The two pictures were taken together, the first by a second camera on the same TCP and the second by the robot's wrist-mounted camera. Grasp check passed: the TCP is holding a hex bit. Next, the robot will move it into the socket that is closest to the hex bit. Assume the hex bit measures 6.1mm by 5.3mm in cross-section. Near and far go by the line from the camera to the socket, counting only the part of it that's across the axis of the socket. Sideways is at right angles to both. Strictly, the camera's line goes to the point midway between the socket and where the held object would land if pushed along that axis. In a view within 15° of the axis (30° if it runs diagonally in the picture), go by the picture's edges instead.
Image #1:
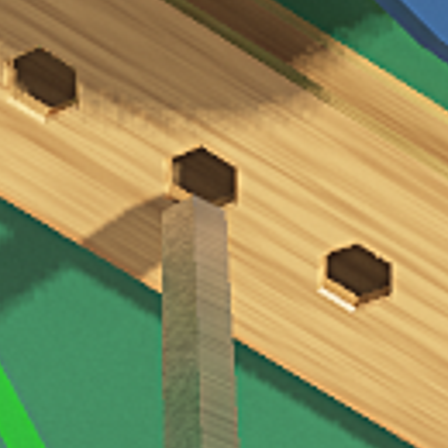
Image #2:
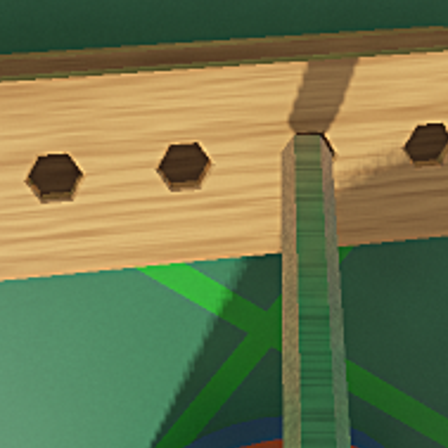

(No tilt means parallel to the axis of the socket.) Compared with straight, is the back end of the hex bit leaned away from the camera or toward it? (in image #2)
Away from the camera
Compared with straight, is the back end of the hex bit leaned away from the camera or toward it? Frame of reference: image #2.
Away from the camera
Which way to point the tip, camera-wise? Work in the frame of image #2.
Away from the camera.
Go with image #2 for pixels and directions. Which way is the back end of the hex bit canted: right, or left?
It's canted left.
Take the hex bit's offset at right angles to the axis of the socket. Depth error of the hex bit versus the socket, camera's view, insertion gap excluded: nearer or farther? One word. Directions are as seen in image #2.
nearer
